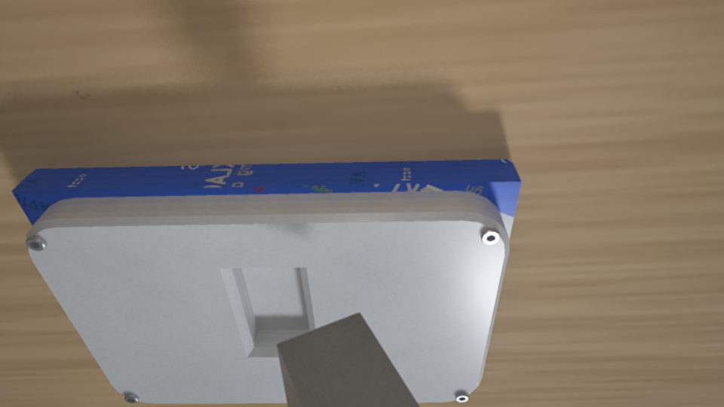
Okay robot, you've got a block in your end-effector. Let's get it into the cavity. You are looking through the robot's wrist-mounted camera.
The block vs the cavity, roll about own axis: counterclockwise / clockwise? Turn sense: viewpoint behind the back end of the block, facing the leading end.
Clockwise
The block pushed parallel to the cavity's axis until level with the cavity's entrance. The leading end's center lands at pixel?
(332, 275)
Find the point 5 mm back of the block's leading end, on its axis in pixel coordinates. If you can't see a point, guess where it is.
(333, 398)
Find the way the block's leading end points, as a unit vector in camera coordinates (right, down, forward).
[-0.44, -0.52, 0.73]
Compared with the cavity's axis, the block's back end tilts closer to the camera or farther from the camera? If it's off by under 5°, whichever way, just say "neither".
Closer
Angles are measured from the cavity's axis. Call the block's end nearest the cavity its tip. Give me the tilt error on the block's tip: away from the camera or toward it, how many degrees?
Away from the camera, 7°
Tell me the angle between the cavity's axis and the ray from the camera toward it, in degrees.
52
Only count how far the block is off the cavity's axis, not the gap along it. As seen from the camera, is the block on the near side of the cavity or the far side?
near
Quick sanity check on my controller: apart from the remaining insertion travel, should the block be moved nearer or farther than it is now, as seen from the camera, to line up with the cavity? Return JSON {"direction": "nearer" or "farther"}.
{"direction": "farther"}
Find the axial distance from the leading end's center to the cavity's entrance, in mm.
26.6
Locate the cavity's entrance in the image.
(274, 316)
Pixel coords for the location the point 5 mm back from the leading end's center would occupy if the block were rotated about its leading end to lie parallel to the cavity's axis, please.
(320, 401)
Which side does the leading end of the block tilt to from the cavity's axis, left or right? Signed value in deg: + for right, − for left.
-26
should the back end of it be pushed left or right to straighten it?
left
